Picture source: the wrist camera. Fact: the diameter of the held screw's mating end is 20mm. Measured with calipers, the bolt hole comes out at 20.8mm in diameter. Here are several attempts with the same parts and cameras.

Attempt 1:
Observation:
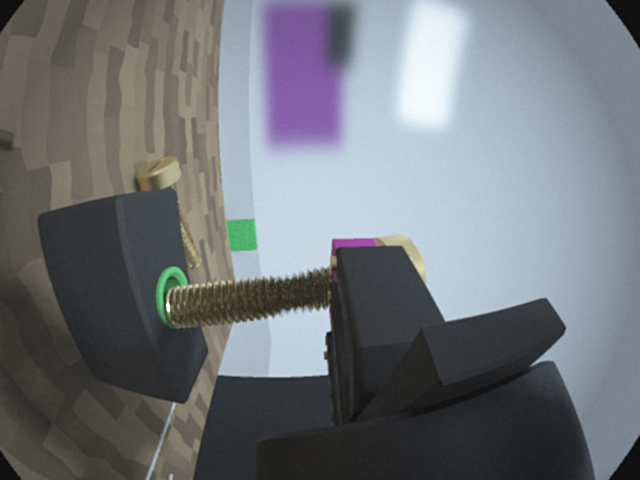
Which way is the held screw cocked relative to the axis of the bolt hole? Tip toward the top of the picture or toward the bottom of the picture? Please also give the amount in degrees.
7° down
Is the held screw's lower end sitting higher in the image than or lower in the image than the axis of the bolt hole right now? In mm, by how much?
4.7 mm lower
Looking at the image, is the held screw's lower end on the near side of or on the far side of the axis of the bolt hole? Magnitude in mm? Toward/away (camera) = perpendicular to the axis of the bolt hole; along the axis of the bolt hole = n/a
3.7 mm to the near side
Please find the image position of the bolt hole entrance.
(176, 297)

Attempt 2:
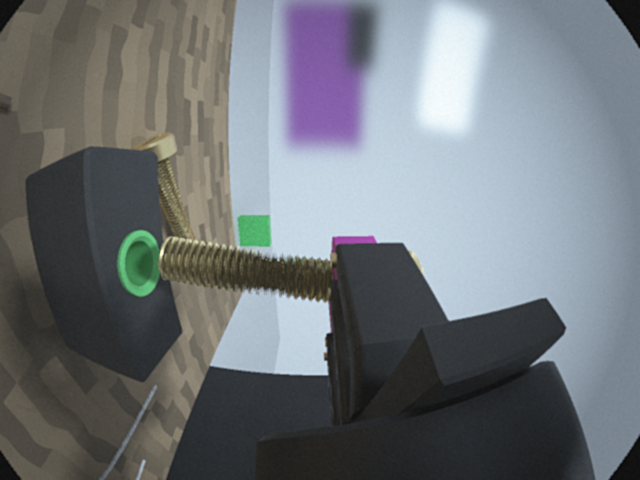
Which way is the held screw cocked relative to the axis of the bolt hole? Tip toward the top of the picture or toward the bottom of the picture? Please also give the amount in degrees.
6° up
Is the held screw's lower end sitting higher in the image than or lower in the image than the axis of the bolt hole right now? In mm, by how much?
3.4 mm higher
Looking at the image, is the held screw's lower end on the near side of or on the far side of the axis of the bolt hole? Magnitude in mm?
3.9 mm to the far side
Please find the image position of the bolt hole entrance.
(143, 263)

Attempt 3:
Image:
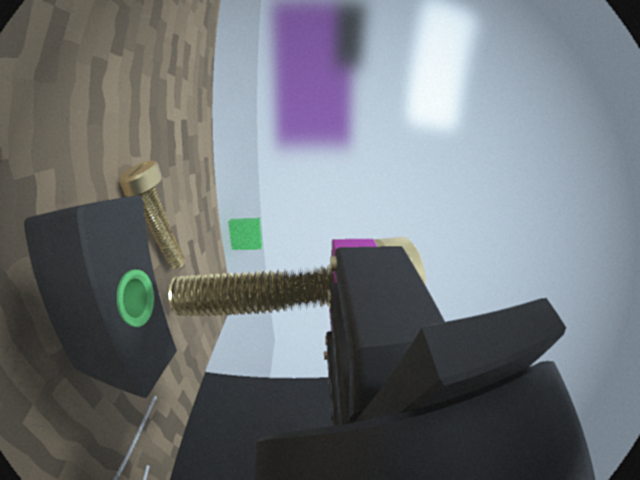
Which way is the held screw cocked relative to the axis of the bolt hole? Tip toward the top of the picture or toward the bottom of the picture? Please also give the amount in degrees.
4° down
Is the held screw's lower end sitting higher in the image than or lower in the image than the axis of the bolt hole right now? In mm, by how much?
3.0 mm higher
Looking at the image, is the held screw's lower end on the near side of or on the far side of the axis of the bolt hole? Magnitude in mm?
2.0 mm to the far side
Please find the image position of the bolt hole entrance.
(138, 298)
